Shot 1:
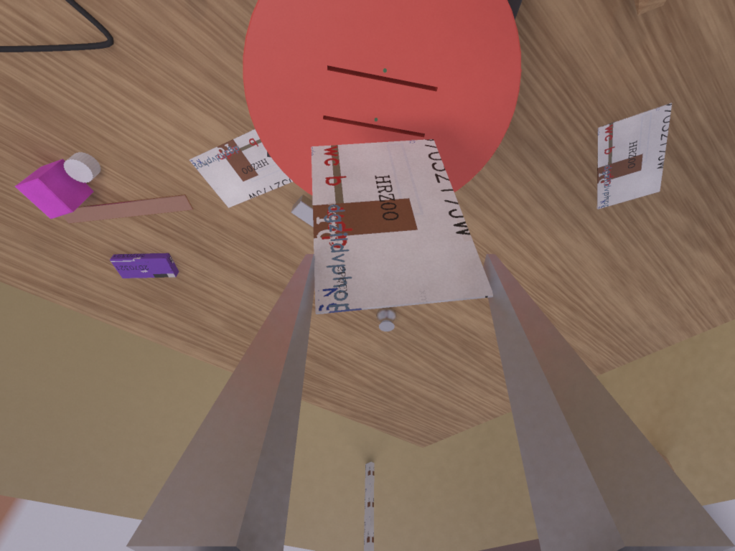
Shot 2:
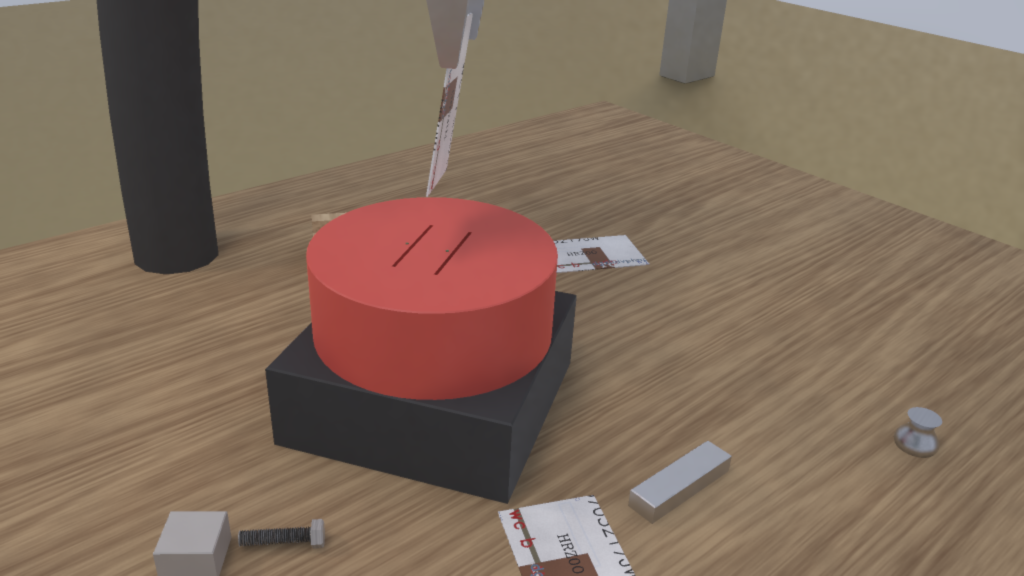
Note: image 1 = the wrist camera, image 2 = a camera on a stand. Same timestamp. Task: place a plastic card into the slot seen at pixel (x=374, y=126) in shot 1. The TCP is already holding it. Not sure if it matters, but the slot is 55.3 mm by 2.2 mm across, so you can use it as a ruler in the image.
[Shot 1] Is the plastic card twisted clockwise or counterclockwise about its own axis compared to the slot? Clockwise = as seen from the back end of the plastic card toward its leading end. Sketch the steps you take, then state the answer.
Across its leading end, its midline runs from (314, 147) to (430, 139)
Matched to the slot, that would run from (314, 137) to (428, 149)
So it's rolled about 10° counterclockwise
Answer: counterclockwise

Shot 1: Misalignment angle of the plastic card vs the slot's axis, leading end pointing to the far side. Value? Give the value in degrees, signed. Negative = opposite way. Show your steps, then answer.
If it were straight, the plastic card would be seen about 25° from end-on
It's seen about 33° from end-on
Its back end leans 33 - 25 = 8° to the far side, so its leading end points to the near side
Answer: -8

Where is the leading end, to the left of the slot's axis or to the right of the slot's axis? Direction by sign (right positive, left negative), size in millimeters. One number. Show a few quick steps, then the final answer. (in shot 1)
Leading end at (373, 143), slot at (374, 126)
Gap along the axis ≈ 41.1 mm
Pushed straight in, it lands at (373, 108)
Its miss has a component of 1.3 px left
Scale that way ≈ 1.9 px/mm
Offset = 1.3 / 1.9 = 0.7 mm
Answer: -0.7

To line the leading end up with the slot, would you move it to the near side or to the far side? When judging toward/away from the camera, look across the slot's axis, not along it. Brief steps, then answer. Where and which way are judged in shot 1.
Shot 1: leading end at (373, 143), slot at (374, 126)
Shot 2: leading end at (436, 182), slot at (453, 252)
Let g be the gap along the axis, d the offset away from shot 1's camera, and s the offset to the right in shot 1
s ≈ -0.7 mm
In shot 1 it looks 6.9 mm out along the axis: 0.38 g + 0.92 d = 6.9
In shot 2 it looks 37.0 mm out along the axis: 0.89 g - 0.09 d + 0.45 s = 37.0
Solving: g = 41.0 mm, d = -9.4 mm
Answer: far side

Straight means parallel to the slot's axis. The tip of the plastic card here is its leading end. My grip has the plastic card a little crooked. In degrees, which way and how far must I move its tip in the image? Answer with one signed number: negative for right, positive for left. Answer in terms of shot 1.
-7°

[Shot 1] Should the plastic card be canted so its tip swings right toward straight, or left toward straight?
Right
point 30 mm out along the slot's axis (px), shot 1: (374, 152)
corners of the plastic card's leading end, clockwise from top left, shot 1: (314, 146), (430, 139), (430, 140), (314, 148)
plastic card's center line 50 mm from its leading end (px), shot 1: (389, 221)
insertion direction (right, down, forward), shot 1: [0.00, -0.69, 0.72]
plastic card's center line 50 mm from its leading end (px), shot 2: (452, 89)
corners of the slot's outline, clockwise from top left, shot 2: (468, 231), (472, 232), (437, 275), (433, 274)
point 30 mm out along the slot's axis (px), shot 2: (454, 202)
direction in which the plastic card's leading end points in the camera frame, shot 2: [-0.19, 0.90, 0.39]
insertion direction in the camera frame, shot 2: [-0.04, 0.87, 0.50]
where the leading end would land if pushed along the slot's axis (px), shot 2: (436, 251)

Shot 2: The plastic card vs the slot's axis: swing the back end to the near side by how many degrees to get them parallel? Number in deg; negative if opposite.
+5

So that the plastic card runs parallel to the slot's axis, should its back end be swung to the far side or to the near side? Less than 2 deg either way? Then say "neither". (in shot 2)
near side
